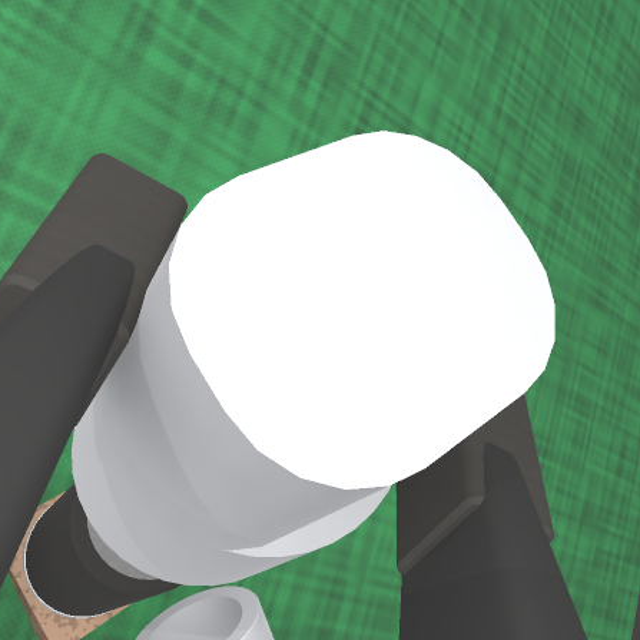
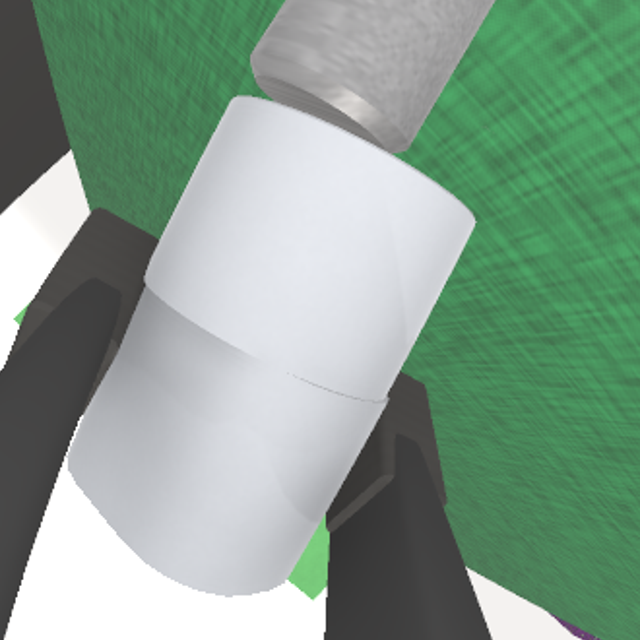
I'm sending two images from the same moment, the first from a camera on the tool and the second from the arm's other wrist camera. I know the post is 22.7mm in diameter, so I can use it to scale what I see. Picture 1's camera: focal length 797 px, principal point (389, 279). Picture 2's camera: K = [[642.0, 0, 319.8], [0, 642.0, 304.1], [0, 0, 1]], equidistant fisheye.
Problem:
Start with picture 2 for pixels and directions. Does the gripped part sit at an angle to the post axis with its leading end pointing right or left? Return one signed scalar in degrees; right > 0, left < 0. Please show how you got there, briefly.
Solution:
Leading end at (354, 161)
50 mm back along its center line: (177, 511)
If it were straight, that would be at (157, 502)
The difference has a component of 21.2 px right
At about 7.64 px/mm, that's 21.2 / 7.64 = 2.8 mm
Its back end leans asin(2.8 / 50) = 3° that way, so its leading end points left
Answer: -3
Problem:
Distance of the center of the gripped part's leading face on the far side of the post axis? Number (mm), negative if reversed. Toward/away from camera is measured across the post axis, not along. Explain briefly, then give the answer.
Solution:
Picture 2: leading end at (354, 161), post at (320, 116)
Picture 1: leading end at (208, 449), post at (247, 452)
Let g be the gap along the axis, d the offset away from picture 2's camera, and s the offset to the right in picture 2
s ≈ 6.3 mm
In picture 2 it looks 2.5 mm out along the axis: 0.98 g + 0.19 d - 0.01 s = 2.5
In picture 1 it looks -3.0 mm across the axis (down is positive): -0.74 d - 0.67 s = -3.0
Solving: g = 2.9 mm, d = -1.6 mm
Answer: -1.6
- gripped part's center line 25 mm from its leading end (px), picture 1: (275, 388)
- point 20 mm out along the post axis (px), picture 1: (311, 412)
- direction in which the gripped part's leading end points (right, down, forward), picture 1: [-0.46, 0.42, 0.78]
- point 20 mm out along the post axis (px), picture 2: (237, 256)
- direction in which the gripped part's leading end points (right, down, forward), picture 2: [0.46, -0.89, -0.08]
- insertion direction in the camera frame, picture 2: [0.50, -0.86, -0.06]
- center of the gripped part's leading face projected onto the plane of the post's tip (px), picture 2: (366, 140)
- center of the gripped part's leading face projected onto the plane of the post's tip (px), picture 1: (200, 455)
